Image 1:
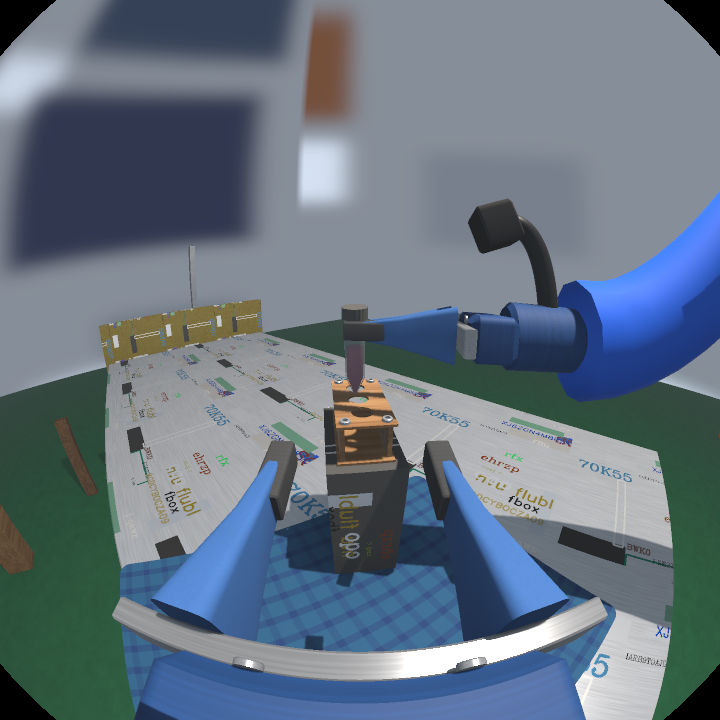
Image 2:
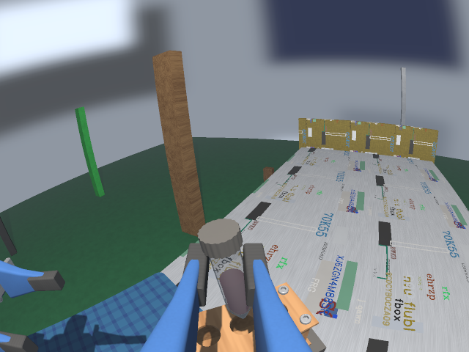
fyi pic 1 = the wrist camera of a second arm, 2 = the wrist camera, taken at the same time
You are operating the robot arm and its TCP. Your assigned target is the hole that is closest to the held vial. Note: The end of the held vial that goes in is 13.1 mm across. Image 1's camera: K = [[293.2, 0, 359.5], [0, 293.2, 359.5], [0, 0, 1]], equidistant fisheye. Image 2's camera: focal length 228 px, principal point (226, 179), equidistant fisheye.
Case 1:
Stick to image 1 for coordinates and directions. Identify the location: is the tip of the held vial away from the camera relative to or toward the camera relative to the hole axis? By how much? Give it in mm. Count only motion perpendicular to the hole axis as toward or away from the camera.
1.1 mm away
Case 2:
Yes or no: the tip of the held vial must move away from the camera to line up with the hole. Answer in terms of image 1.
no
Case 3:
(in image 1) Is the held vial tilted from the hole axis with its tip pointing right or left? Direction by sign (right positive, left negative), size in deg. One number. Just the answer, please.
+0.3
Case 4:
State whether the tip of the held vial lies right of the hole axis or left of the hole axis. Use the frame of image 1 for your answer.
left
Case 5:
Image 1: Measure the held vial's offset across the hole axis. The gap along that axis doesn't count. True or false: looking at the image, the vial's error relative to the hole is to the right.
False
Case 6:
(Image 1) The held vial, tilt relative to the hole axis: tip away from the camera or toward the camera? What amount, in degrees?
6.0 deg away
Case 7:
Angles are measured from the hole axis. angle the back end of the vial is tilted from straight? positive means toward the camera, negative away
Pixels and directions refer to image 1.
+6.0°
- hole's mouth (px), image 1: (358, 398)
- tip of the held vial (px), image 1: (355, 392)
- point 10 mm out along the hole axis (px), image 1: (358, 385)
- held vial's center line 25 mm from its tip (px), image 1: (355, 358)
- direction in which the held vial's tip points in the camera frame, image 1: [0.00, 0.92, 0.40]
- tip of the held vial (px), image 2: (243, 316)
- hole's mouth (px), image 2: (242, 324)
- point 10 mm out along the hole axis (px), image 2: (241, 314)
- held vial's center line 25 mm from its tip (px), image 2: (234, 288)
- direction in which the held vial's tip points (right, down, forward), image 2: [0.20, 0.91, 0.37]
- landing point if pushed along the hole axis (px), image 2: (243, 320)
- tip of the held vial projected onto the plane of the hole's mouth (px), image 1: (355, 398)
